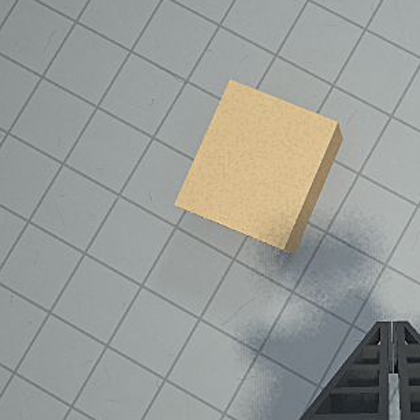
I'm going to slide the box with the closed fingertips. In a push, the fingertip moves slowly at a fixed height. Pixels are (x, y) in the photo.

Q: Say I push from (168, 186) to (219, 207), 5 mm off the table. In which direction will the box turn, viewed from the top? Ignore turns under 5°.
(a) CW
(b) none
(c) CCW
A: c
